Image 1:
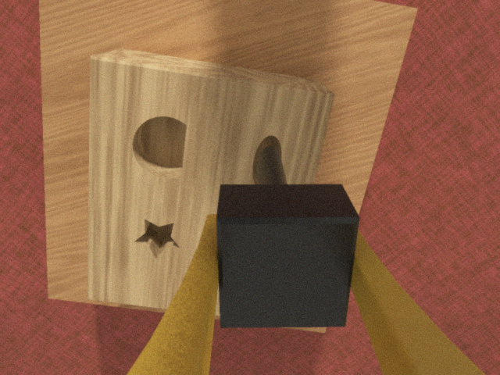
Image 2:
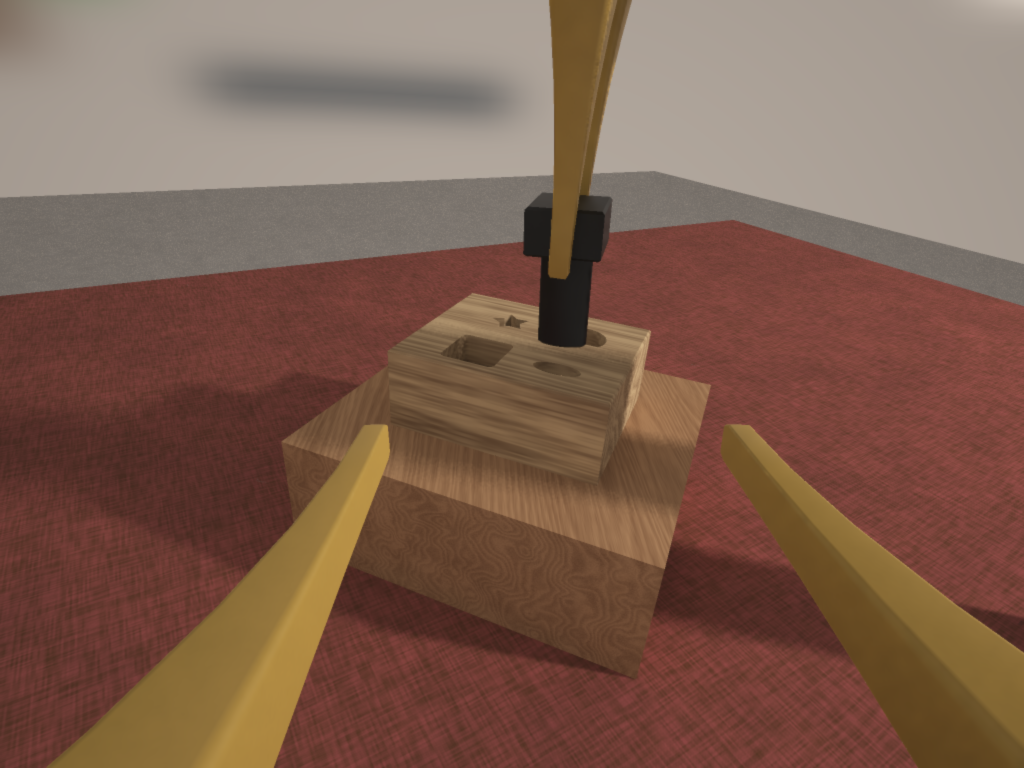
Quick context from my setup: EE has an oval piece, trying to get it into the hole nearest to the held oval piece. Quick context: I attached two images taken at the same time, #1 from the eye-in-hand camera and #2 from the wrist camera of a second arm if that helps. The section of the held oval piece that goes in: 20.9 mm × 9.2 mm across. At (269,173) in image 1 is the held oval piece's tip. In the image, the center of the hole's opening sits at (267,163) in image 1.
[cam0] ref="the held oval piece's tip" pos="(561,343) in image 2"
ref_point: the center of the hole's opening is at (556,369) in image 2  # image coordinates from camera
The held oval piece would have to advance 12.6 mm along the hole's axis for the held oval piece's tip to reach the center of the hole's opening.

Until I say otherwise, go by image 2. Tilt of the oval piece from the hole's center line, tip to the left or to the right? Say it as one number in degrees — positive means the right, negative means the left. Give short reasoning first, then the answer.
Tip at (561,343)
20 mm back along its center line: (564,299)
If it were straight, that would be at (566,299)
The difference has a component of 2.2 px to the left
At about 2.43 px/mm, that's 2.2 / 2.43 = 0.9 mm
Its tail end leans asin(0.9 / 20) = 3° that way, so its tip points to the right
Answer: 3

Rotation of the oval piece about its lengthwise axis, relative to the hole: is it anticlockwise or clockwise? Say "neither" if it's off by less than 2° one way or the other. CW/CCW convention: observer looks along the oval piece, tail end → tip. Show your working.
Across its tip, its midline runs from (540,341) to (582,345)
Matched to the hole, that would run from (541,339) to (582,347)
So it's rolled about 9° anticlockwise
Answer: Anticlockwise
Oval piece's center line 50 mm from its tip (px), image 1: (281,254)
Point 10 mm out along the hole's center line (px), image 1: (268,172)
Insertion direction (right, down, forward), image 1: [0.00, -0.37, 0.93]
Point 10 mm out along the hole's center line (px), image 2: (559,348)
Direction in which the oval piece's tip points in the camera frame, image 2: [-0.02, 0.88, 0.48]
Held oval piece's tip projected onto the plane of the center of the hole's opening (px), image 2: (558,369)
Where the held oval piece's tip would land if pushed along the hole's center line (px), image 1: (267,161)

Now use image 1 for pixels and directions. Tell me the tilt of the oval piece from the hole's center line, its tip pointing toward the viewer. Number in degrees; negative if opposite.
3

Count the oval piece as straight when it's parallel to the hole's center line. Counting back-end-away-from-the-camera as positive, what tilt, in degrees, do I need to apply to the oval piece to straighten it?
-3 degrees
